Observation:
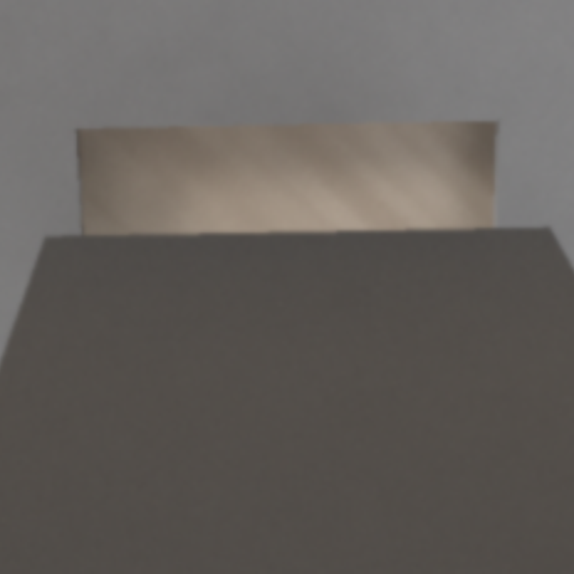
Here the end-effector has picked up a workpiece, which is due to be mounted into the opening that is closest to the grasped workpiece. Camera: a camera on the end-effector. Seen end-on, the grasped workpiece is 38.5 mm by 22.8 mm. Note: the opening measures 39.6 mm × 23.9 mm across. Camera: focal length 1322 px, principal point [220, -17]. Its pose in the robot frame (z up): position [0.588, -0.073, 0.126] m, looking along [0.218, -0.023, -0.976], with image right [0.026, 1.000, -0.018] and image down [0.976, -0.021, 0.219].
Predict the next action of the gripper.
It's lined up and straight, so push it straight in.

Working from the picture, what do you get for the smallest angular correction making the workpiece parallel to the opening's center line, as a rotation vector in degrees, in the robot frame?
[0, 0, 0]

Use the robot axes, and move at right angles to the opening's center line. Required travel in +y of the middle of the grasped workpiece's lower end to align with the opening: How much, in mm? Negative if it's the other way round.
0.0

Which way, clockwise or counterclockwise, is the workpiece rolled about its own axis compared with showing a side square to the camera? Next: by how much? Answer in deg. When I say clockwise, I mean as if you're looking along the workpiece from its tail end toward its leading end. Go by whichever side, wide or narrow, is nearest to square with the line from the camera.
Clockwise, 3.6°

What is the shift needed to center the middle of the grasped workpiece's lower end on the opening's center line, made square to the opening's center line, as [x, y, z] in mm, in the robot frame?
[-0.1, 0.0, 0.0]
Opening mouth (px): [288, 243]
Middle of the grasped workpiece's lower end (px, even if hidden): [298, 364]
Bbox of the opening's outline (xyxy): [75, 120, 499, 360]
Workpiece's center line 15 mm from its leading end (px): [307, 476]
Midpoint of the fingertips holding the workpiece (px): [311, 501]
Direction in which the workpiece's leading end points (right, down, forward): [0.02, -0.22, 0.98]
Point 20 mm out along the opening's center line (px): [296, 345]
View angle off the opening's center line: 23.8°
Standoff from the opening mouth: 23.1 mm
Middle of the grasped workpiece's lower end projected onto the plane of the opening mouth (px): [288, 244]
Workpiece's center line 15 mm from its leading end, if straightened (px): [307, 476]
